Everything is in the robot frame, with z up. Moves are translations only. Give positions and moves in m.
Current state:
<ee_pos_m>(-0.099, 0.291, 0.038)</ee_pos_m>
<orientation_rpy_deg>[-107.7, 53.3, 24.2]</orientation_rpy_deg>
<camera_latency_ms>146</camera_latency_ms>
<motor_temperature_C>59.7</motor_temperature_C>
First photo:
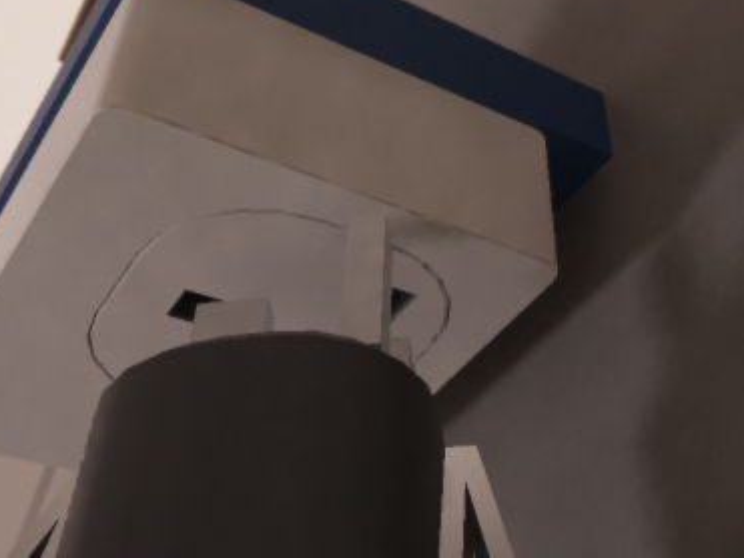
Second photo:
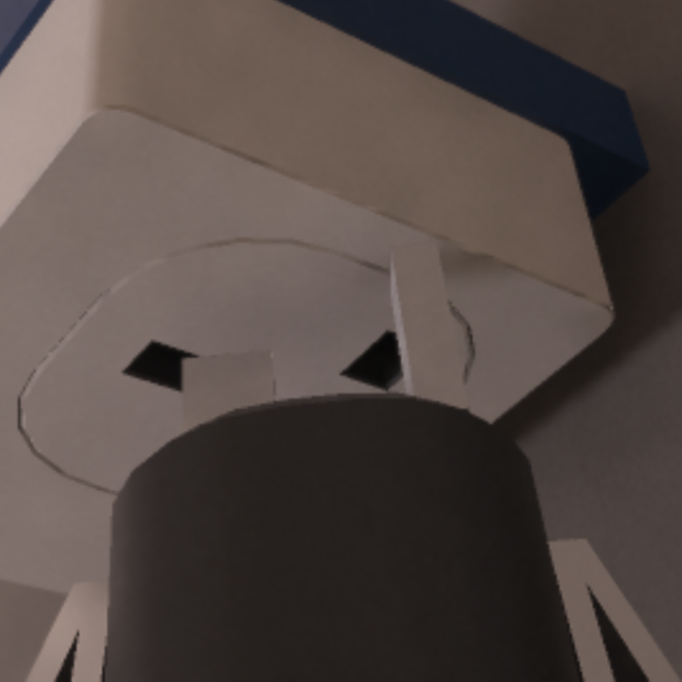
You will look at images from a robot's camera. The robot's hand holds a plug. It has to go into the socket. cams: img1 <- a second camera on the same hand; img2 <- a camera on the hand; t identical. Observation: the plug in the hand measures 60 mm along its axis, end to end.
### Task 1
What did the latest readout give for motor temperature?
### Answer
59.7 C
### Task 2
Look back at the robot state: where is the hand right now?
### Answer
(-0.099, 0.291, 0.038)
